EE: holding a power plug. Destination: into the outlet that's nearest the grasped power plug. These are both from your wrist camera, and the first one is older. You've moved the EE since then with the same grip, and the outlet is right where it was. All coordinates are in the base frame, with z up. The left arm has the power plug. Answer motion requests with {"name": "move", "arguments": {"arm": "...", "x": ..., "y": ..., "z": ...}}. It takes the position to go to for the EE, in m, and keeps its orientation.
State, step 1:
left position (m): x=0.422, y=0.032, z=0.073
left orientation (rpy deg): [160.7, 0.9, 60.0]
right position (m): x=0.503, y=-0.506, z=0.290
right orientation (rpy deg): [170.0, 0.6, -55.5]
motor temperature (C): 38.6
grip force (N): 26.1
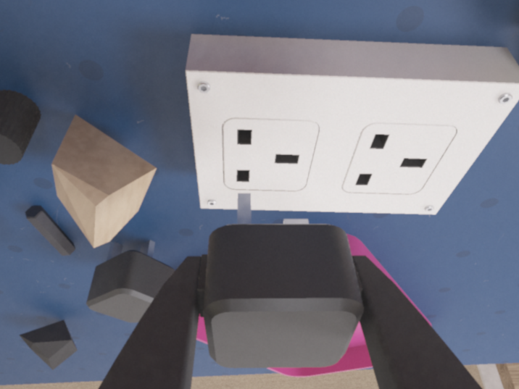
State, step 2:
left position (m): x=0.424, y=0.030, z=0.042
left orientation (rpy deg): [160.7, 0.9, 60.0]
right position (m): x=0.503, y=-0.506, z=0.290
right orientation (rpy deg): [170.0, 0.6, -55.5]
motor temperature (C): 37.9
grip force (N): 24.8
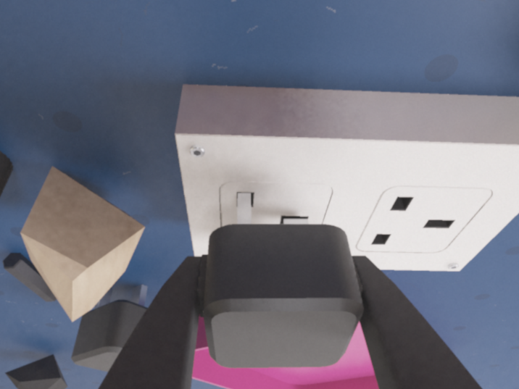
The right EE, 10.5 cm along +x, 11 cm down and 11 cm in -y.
{"name": "move", "arguments": {"arm": "right", "x": 0.608, "y": -0.616, "z": 0.180}}
